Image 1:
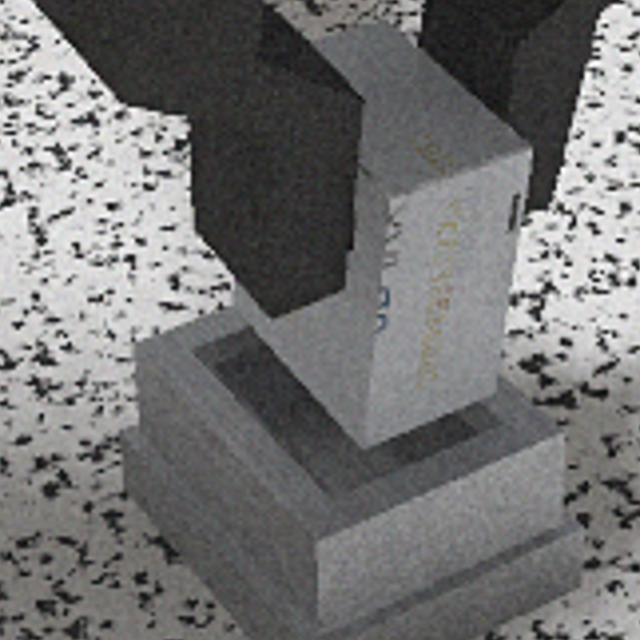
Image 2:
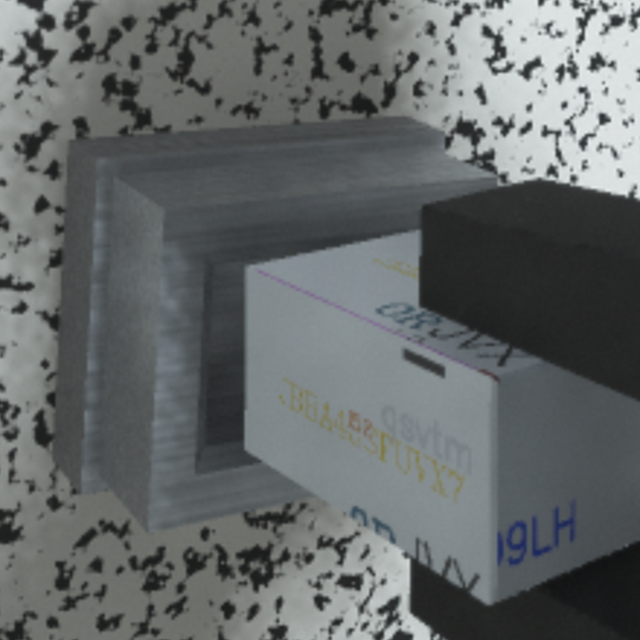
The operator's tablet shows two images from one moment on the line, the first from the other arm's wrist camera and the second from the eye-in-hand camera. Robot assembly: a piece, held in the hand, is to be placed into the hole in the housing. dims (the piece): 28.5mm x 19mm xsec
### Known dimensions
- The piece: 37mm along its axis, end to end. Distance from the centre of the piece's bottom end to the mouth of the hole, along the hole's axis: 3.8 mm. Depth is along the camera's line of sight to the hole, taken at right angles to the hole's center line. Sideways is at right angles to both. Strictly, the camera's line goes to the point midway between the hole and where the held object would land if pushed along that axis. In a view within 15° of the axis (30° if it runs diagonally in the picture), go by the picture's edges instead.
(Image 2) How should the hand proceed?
Tilt the piece's rear end 6° toward the bottom of the picture and 5° to the near side, pivoting on its leading end. Shift the piece 2 mm toward the bottom of the picture and 2 mm to the far side. Then guide it straight in.
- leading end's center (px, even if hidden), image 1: [361, 351]
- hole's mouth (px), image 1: [343, 386]
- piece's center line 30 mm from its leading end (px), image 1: [383, 153]
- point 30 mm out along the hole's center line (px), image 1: [338, 177]
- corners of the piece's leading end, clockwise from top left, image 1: [237, 308], [360, 262], [489, 394], [363, 449]
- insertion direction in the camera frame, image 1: [-0.01, 0.86, 0.51]
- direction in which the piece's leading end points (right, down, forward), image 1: [-0.11, 0.81, 0.58]
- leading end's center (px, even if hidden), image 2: [350, 329]
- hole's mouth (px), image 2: [334, 343]
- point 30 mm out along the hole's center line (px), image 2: [496, 455]
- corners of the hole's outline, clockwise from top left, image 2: [221, 269], [447, 241], [438, 410], [212, 454]
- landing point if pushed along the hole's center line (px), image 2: [333, 317]
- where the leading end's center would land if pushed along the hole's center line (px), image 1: [362, 376]
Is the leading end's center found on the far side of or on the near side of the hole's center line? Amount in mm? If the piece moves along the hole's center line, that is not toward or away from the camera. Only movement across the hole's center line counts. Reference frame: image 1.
far side, 2 mm
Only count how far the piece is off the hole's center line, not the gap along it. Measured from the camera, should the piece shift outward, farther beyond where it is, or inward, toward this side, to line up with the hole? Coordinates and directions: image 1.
Inward
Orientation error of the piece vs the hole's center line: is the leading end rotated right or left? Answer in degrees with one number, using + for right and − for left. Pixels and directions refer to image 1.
-5
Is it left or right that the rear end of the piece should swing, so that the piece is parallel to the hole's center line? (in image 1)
left
